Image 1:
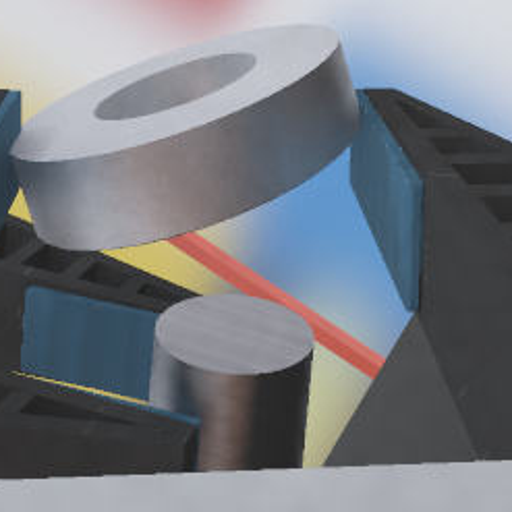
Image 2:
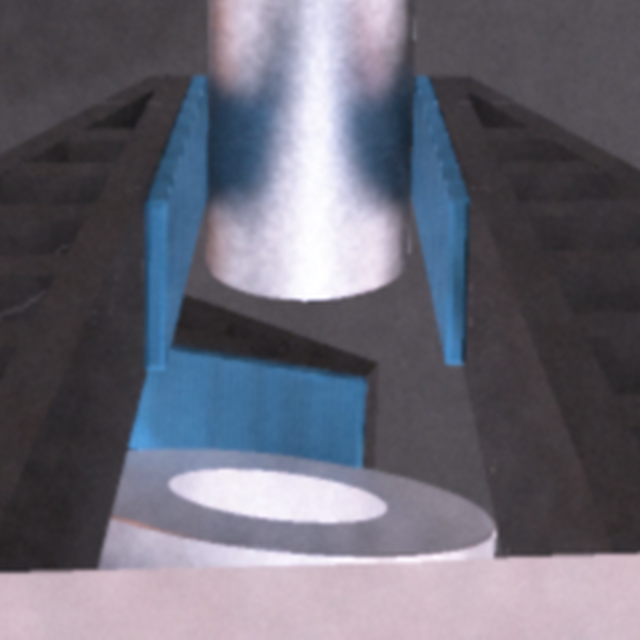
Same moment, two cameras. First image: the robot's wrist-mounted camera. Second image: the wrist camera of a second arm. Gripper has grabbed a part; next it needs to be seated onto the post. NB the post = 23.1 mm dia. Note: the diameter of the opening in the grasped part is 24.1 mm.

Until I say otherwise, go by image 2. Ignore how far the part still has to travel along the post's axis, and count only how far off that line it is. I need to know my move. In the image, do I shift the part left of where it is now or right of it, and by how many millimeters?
Right of it, 3 mm
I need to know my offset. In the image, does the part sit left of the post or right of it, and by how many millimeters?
Left of it, 3 mm
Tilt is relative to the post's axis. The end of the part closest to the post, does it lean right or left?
It leans right.
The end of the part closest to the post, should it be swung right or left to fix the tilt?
It should be swung left.
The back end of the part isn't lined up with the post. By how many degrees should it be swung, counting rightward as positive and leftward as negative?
+7.5°
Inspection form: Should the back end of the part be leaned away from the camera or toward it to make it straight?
The back end should be leaned 20.8° away from the camera.
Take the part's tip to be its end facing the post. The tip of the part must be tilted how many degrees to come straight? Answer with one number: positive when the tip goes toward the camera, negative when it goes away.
+20.8°
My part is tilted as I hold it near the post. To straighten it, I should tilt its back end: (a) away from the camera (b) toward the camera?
a
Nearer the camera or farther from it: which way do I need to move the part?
Farther from it.
